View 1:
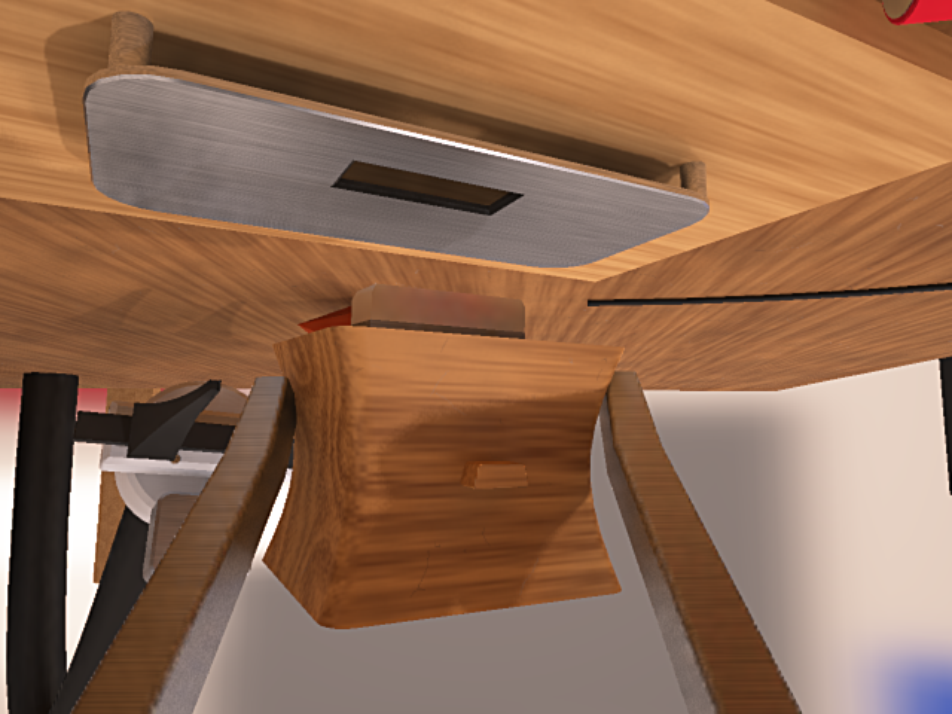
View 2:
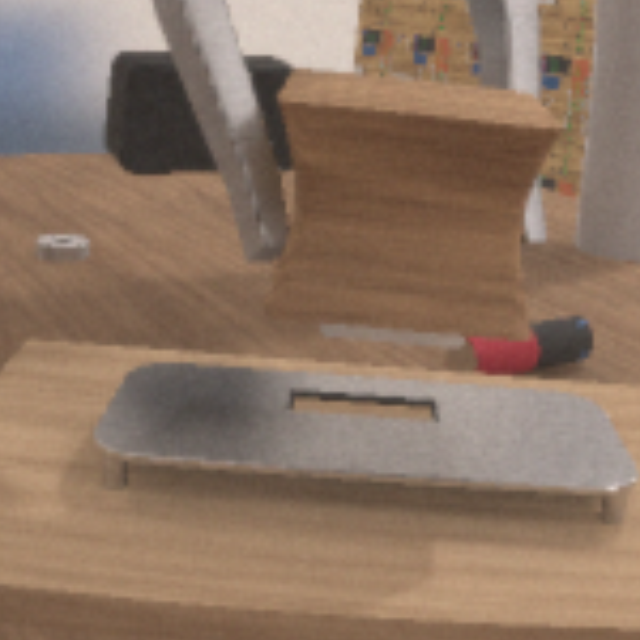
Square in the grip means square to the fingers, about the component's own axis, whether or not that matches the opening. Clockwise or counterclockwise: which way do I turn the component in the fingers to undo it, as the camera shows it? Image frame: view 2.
counterclockwise
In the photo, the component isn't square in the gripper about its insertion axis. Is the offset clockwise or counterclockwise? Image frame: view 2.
Clockwise
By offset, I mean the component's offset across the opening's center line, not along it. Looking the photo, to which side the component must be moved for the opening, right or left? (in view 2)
Left
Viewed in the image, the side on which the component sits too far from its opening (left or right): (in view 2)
Right
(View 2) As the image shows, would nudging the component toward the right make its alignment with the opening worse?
Yes
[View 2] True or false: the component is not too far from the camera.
True
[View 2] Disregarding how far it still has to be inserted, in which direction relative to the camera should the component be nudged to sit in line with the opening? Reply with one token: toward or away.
away
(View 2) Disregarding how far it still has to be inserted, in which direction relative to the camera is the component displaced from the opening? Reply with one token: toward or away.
toward
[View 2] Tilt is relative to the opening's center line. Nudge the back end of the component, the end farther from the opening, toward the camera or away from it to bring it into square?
Away from it
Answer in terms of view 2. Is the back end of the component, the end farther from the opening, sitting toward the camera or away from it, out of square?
Toward the camera
